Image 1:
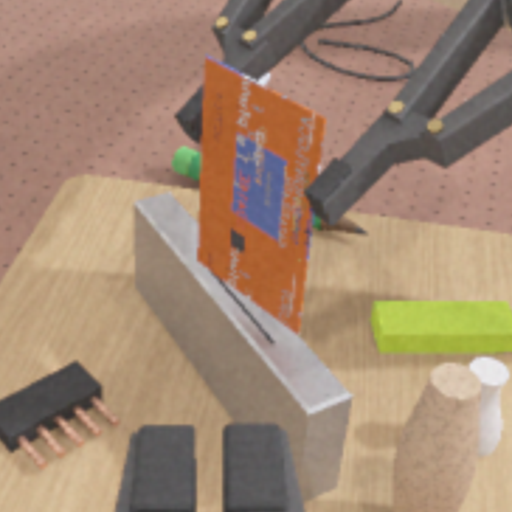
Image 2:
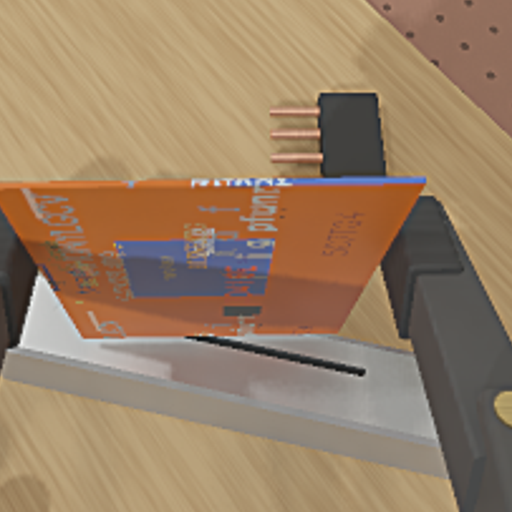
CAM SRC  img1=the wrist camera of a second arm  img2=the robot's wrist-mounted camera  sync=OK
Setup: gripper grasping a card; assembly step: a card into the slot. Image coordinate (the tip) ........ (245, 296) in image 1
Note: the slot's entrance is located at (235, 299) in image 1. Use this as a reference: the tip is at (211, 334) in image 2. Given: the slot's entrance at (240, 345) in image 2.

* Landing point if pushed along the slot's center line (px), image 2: (211, 340)
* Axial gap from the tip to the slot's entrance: 6.2 mm
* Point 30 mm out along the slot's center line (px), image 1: (239, 234)
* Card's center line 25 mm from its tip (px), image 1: (250, 241)
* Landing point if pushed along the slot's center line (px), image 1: (244, 309)
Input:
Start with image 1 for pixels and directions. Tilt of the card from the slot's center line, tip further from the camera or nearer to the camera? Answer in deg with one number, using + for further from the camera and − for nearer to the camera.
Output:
-0.2
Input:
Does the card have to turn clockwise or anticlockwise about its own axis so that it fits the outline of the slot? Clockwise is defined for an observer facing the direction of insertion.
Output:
Clockwise
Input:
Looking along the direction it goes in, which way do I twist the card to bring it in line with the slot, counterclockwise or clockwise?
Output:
Twist it 12.8° clockwise.
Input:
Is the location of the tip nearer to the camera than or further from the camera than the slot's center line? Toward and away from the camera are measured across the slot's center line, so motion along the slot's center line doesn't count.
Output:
Nearer
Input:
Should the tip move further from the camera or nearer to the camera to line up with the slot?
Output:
Further
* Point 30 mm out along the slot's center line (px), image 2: (245, 311)
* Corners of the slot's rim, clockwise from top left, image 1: (200, 260), (204, 259), (275, 342), (271, 343)
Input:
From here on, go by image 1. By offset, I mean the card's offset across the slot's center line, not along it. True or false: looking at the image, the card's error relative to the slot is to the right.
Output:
True
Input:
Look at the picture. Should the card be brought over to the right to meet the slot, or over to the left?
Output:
left
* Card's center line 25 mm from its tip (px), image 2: (211, 305)
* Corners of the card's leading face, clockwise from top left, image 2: (90, 334), (331, 329), (331, 334), (89, 339)
